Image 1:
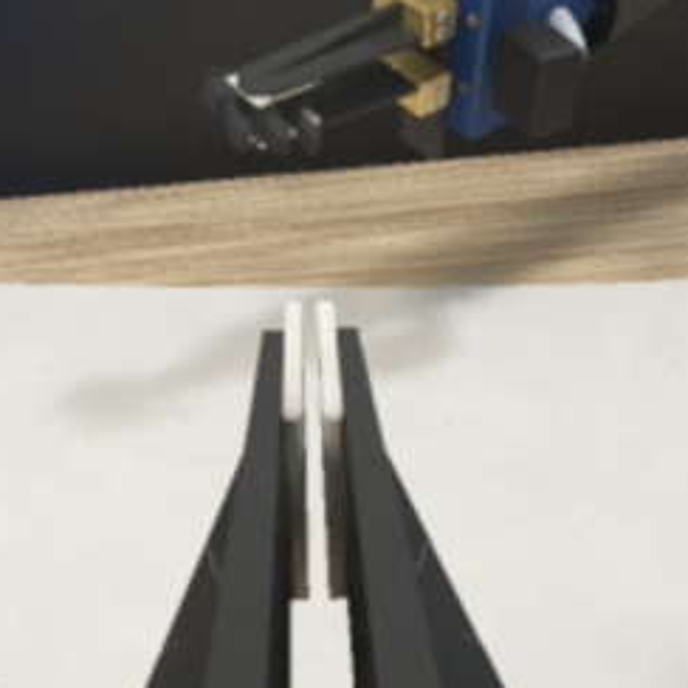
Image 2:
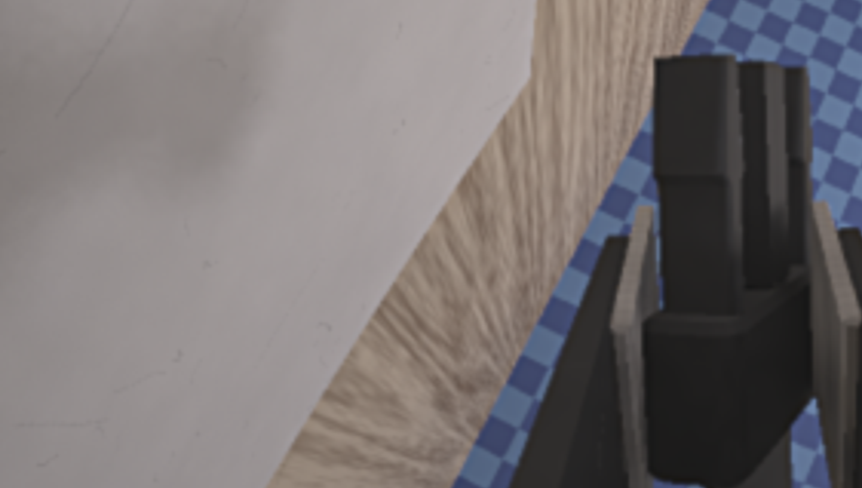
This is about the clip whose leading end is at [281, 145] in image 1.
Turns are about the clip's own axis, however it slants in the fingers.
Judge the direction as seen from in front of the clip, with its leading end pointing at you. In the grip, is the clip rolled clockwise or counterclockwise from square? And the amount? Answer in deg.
clockwise, 19 deg

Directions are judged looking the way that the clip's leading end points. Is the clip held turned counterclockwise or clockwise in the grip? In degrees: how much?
counterclockwise, 19 deg

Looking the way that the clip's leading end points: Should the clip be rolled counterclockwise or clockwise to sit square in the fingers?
clockwise
